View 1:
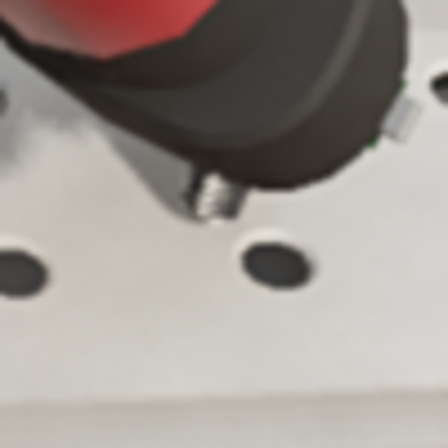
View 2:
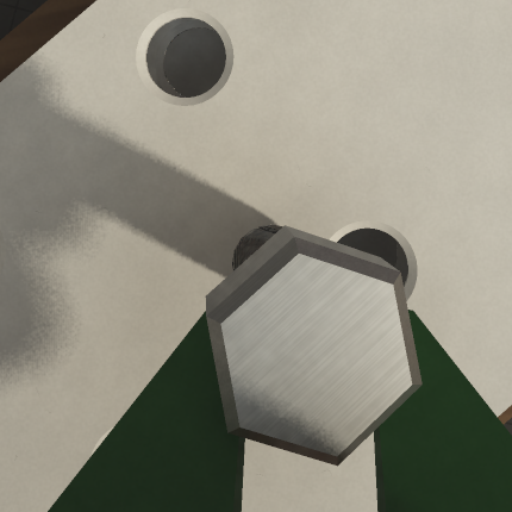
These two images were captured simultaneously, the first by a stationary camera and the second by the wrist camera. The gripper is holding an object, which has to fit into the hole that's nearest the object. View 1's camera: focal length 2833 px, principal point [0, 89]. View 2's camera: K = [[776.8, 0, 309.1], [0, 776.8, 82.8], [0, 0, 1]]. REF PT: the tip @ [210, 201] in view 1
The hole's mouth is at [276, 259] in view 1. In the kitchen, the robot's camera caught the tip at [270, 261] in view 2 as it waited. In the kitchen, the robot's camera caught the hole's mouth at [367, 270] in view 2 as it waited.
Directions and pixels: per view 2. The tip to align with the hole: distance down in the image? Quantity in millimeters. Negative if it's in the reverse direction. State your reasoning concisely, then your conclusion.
Tip at [270, 261], hole at [367, 270]
Gap along the axis ≈ 4.6 mm
Pushed straight in, it lands at [271, 257]
Its miss has a component of 12.6 px up in the image
Scale that way ≈ 4.75 px/mm
Offset = 12.6 / 4.75 = 2.7 mm
So: 2.7
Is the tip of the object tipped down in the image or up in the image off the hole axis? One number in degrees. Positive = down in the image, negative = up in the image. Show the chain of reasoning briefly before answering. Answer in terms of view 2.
Tip at [270, 261]
50 mm back along its center line: [301, 322]
If it were straight, that would be at [252, 329]
The difference has a component of 5.9 px up in the image
At about 7.1 px/mm, that's 5.9 / 7.1 = 0.8 mm
Its back end leans asin(0.8 / 50) = 1° that way, so its tip points down in the image
So: 1
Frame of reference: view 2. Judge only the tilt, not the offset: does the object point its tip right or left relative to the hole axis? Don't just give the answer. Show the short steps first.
Tip at [270, 261]
50 mm back along its center line: [301, 322]
If it were straight, that would be at [252, 329]
The difference has a component of 48.3 px right
At about 7.02 px/mm, that's 48.3 / 7.02 = 6.9 mm
Its back end leans asin(6.9 / 50) = 8° that way, so its tip points left
So: left
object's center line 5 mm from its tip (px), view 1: [216, 188]
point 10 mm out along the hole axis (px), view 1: [284, 229]
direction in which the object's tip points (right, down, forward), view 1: [-0.24, 0.69, 0.68]
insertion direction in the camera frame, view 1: [-0.12, 0.75, 0.66]
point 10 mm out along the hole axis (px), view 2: [371, 280]
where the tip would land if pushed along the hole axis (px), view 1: [206, 215]
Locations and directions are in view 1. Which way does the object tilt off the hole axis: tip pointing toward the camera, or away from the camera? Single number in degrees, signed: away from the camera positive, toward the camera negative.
2
